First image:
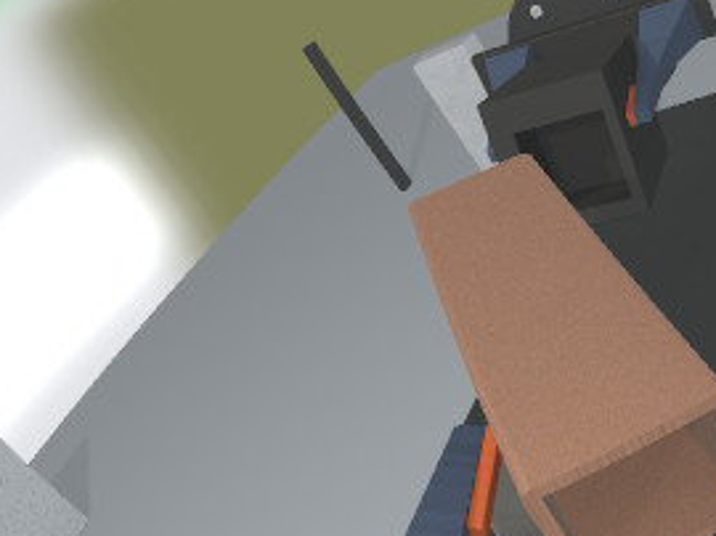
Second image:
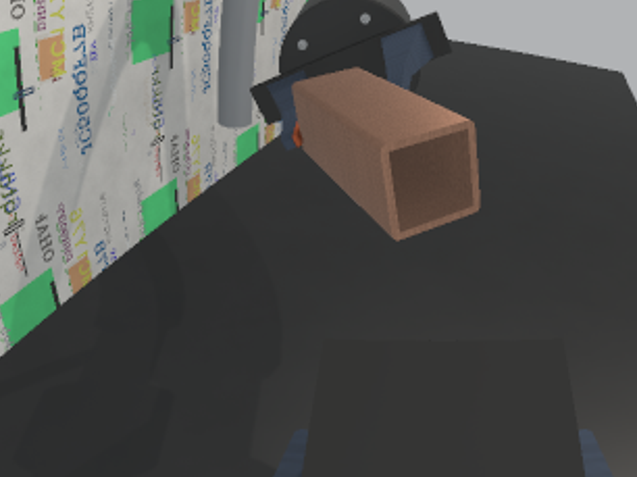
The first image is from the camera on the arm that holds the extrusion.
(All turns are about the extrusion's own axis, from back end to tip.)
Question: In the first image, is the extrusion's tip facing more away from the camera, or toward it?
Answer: Away

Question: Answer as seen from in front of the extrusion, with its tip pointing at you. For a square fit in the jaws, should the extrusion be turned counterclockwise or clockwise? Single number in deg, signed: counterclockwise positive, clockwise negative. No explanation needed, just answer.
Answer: 17
